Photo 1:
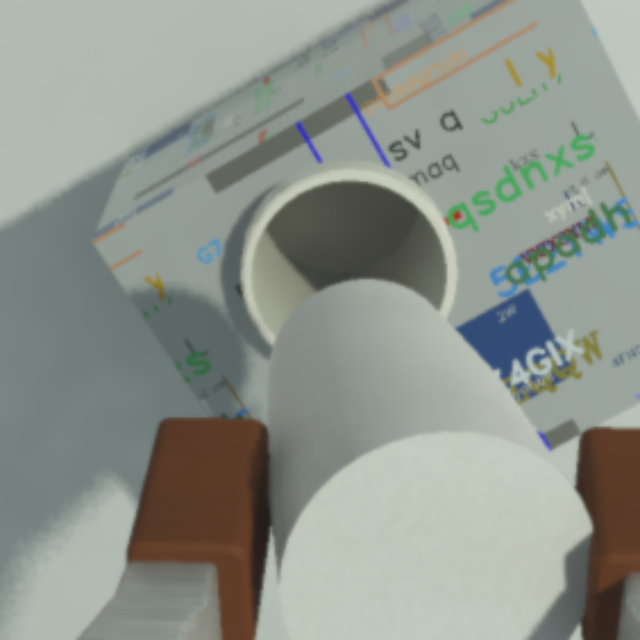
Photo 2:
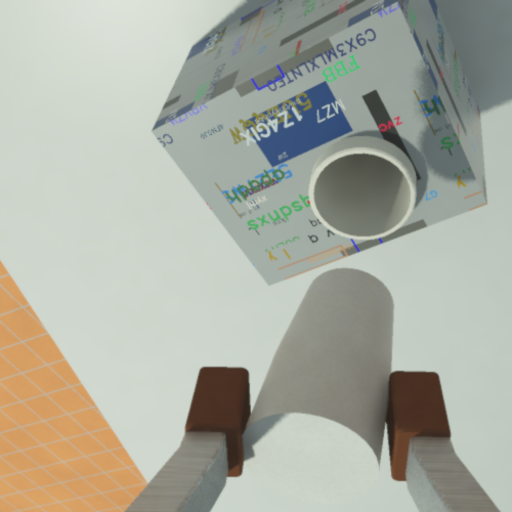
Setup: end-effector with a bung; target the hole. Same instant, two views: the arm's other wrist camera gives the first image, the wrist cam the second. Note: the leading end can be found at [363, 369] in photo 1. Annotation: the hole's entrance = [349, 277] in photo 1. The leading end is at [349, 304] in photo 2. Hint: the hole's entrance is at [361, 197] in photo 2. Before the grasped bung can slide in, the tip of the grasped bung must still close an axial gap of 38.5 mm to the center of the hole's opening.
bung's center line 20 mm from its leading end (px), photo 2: [333, 366]
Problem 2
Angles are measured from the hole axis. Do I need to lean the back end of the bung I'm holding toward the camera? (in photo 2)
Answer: No.
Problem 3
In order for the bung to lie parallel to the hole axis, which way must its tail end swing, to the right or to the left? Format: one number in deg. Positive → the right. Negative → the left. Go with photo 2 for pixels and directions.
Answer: 6
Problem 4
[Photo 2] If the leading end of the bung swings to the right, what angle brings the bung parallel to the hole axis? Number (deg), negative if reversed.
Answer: -6
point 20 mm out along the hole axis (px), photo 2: [356, 246]
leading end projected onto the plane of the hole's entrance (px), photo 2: [361, 201]
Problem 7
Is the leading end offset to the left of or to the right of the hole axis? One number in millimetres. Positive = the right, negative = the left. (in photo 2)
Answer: 0
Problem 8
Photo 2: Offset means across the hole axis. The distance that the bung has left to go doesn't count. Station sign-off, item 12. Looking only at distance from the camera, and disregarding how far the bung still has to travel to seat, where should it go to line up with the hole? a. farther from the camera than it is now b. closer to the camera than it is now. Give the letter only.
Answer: b
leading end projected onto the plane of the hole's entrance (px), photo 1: [350, 266]
